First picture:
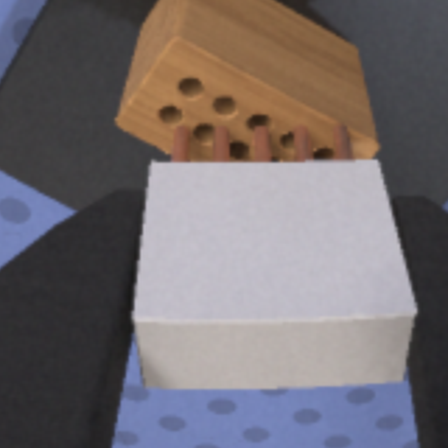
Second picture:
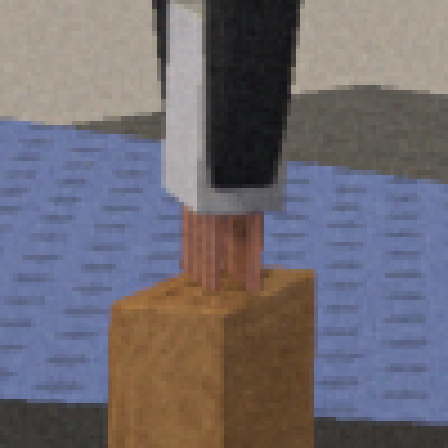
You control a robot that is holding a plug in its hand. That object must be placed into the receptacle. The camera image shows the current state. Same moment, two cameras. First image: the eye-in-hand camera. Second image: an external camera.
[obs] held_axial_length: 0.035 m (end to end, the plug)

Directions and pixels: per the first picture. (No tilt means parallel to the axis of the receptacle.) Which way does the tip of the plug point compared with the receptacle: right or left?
Left

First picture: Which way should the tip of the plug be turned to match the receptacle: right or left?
Right

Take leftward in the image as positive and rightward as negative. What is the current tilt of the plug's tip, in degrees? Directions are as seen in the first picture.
2°

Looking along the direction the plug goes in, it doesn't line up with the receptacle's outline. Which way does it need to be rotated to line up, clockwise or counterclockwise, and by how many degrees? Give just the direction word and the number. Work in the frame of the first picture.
clockwise 32

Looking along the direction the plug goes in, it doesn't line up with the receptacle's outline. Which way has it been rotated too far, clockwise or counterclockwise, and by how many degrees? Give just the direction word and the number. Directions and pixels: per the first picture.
counterclockwise 32

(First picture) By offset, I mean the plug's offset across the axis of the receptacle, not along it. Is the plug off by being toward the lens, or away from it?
Away from the lens, 1.0 mm.

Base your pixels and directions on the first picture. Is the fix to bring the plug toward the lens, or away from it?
Toward the lens, 1.0 mm.

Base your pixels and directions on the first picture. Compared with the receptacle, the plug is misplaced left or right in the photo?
Right

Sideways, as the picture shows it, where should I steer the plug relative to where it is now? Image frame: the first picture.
Further left
